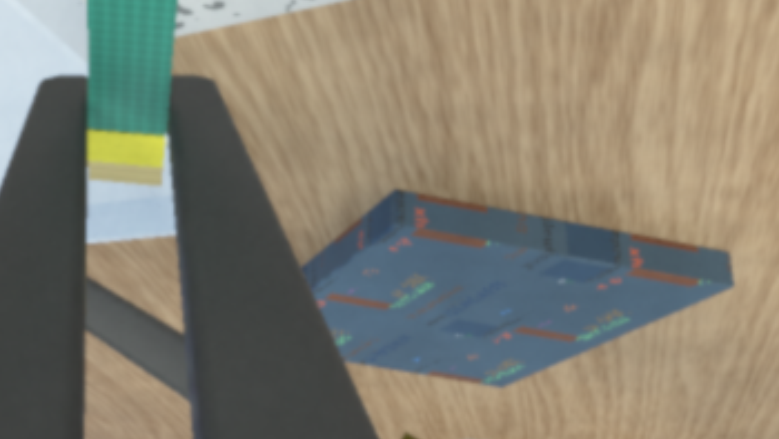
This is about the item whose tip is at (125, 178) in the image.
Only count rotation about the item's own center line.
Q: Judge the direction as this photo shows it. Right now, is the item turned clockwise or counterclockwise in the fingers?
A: Clockwise
